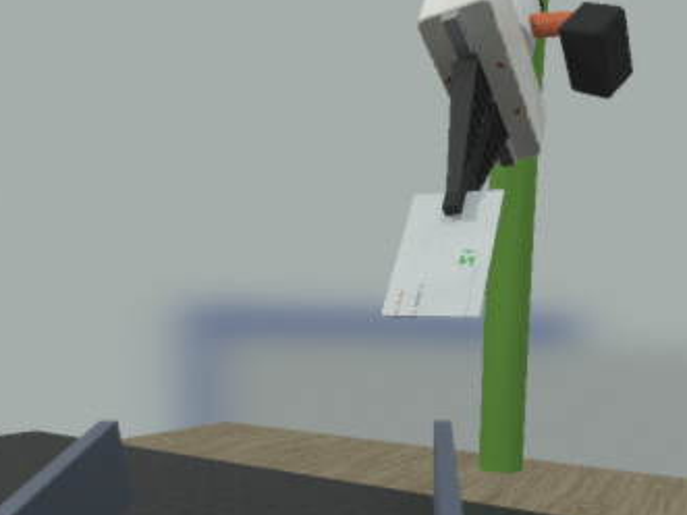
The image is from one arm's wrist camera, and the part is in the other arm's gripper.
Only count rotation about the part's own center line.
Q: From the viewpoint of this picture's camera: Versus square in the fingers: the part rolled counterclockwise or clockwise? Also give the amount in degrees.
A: Clockwise, 9 deg
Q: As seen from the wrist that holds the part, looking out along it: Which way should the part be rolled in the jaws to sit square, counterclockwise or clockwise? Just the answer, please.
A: Clockwise
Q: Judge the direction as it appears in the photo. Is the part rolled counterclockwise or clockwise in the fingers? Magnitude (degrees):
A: Clockwise, 9 deg
